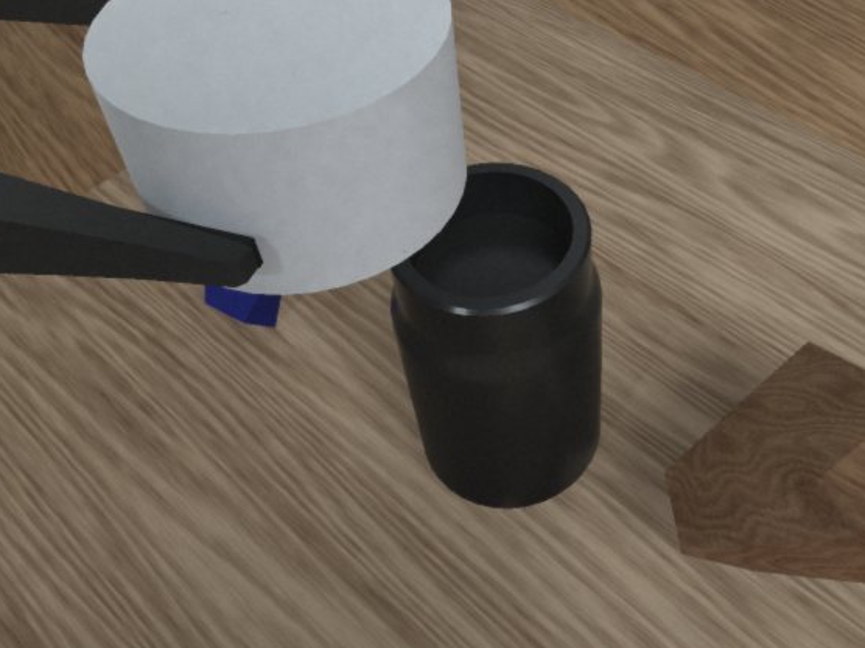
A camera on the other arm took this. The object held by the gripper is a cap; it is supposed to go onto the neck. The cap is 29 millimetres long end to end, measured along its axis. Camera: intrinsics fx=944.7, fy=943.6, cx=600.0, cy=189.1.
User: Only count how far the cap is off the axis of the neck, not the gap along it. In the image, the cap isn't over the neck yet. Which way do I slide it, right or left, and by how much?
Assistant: Right, 28 mm
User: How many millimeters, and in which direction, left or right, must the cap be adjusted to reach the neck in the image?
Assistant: 28 mm, right
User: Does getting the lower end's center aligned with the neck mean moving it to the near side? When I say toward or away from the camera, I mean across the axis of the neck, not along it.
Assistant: no
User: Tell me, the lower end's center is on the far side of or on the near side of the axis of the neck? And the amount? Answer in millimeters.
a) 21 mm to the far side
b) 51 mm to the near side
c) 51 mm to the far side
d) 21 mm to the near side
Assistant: d
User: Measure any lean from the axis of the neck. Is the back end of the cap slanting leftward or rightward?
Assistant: It slants rightward.
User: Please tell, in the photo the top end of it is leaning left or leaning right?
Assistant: right
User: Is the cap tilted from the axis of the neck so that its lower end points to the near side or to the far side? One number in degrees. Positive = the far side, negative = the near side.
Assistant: -2
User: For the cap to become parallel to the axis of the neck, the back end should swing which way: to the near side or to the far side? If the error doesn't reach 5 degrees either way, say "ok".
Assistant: ok
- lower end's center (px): (313, 179)
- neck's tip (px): (489, 230)
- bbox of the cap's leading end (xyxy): [152, 87, 466, 295]
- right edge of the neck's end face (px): (584, 211)
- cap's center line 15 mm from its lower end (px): (294, 101)
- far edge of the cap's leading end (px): (305, 89)
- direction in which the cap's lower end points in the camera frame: [-0.03, 0.73, 0.69]
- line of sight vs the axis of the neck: 42 degrees
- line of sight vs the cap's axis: 49 degrees
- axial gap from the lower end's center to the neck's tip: 42 mm
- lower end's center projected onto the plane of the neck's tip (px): (362, 340)
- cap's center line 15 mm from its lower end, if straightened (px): (291, 104)
